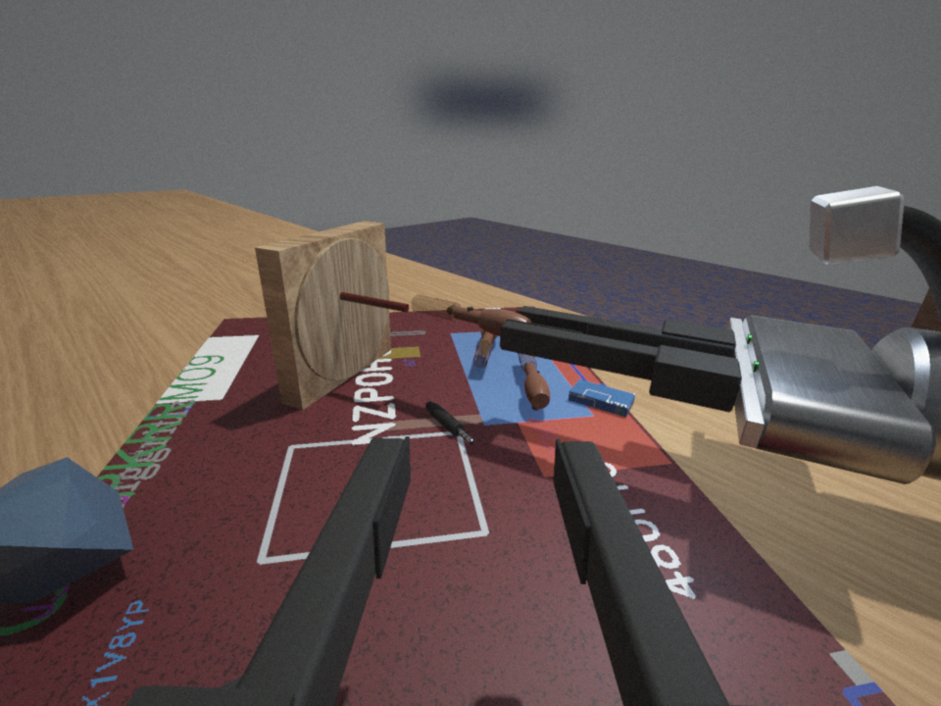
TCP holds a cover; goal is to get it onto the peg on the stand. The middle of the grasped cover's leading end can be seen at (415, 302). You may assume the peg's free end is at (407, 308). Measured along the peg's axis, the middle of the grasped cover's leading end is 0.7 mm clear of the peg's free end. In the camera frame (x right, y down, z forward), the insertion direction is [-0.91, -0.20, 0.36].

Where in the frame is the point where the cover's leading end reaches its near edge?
(411, 301)

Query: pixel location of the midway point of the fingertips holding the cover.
(510, 326)

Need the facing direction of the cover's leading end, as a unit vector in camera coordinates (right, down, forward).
[-0.86, -0.24, 0.45]

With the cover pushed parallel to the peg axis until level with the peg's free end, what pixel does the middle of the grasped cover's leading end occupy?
(414, 302)

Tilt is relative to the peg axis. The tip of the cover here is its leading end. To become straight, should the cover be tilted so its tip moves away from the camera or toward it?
It should be tilted so its tip moves toward the camera.

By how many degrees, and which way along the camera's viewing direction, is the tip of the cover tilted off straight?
6° away from the camera

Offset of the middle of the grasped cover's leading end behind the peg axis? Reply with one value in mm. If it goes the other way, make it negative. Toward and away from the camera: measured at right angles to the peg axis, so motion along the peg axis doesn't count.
8.6

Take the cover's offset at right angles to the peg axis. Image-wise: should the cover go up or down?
Down

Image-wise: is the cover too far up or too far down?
Too far up

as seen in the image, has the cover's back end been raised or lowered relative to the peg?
it's been lowered.

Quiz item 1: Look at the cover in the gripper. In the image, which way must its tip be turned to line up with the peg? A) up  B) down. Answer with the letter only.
B
